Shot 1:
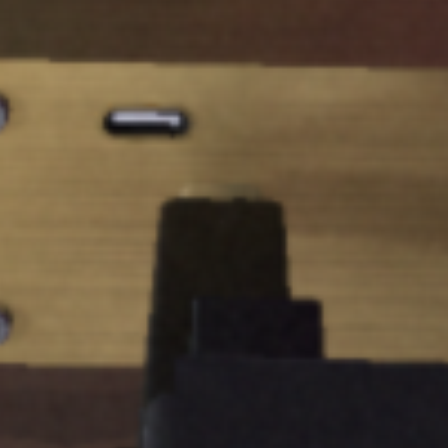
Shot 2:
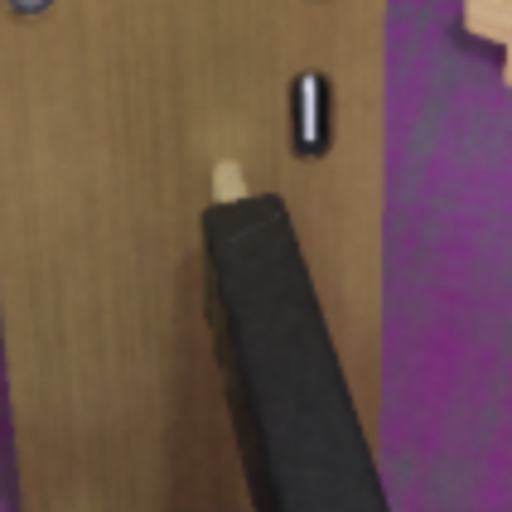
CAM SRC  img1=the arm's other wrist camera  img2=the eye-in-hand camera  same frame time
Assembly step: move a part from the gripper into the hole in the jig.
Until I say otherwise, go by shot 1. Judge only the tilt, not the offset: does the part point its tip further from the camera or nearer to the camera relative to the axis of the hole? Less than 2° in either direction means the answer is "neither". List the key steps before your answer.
If it were straight, the part would be seen about 37° from end-on
It's seen about 29° from end-on
Its back end leans 37 - 29 = 8° nearer to the camera, so its tip points further from the camera
Answer: Further
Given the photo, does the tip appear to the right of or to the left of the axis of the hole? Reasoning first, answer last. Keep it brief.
Tip at (221, 194), hole at (146, 123)
Gap along the axis ≈ 0.3 mm
Pushed straight in, it lands at (221, 192)
Its miss has a component of 79.6 px to the right
Scale that way ≈ 9.73 px/mm
Offset = 79.6 / 9.73 = 8.2 mm
Answer: Right
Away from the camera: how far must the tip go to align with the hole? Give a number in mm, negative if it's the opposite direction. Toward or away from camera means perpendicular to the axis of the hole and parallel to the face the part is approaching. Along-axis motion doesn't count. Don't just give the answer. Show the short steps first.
Shot 1: tip at (221, 194), hole at (146, 123)
Shot 2: tip at (226, 195), hole at (310, 116)
Let g be the gap along the axis, d the offset away from shot 1's camera, and s the offset to the right in shot 1
s ≈ 8.2 mm
In shot 1 it looks 6.1 mm out along the axis: 0.57 g + 0.82 d - 0.04 s = 6.1
In shot 2 it looks 5.5 mm out along the axis: 0.63 g - 0.13 d + 0.77 s = 5.5
Solving: g = 0.3 mm, d = 7.6 mm
Answer: -7.6
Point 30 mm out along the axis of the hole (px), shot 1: (120, 353)
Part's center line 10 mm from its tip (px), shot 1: (220, 250)
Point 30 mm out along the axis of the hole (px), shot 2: (357, 386)
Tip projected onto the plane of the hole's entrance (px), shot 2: (226, 193)
